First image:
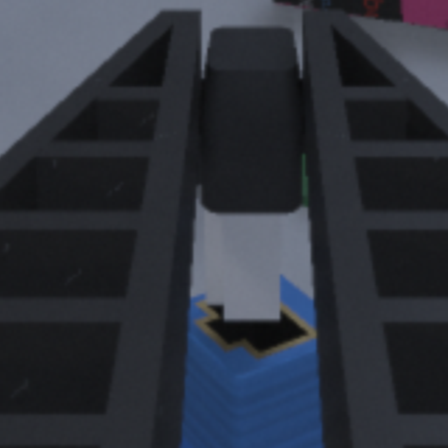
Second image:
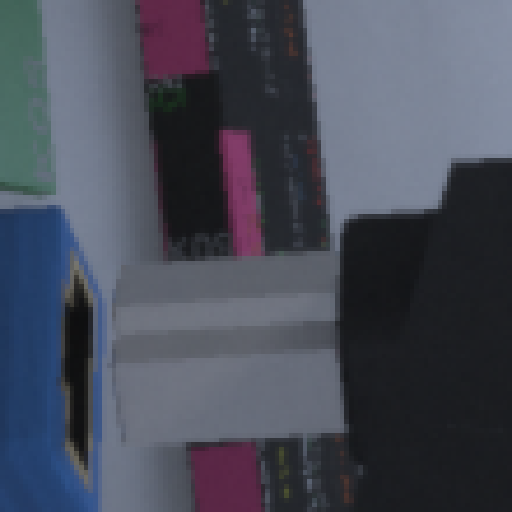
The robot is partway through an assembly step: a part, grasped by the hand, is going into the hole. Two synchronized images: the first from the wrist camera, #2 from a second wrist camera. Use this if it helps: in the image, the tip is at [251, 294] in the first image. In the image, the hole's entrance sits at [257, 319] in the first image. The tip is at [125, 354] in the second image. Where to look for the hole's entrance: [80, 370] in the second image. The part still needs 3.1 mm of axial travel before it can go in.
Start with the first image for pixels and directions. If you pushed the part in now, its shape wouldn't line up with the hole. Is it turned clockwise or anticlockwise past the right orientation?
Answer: It's turned clockwise past it.

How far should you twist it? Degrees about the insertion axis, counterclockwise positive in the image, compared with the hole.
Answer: +33

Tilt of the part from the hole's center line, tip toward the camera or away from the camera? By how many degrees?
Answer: 0°

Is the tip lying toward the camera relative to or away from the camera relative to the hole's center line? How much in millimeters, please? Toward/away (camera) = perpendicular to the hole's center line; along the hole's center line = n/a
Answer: Away, 0.6 mm

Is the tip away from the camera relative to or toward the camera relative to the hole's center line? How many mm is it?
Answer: Away, 0.6 mm

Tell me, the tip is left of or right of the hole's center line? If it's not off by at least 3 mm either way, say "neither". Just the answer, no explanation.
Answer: neither

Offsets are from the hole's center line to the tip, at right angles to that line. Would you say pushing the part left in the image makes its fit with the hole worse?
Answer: Yes
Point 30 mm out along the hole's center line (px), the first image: [257, 92]
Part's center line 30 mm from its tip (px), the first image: [251, 65]
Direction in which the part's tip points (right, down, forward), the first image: [0.00, 0.94, 0.34]
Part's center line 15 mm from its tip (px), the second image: [346, 339]
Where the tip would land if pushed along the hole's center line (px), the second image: [80, 357]
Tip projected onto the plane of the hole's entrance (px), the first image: [252, 316]
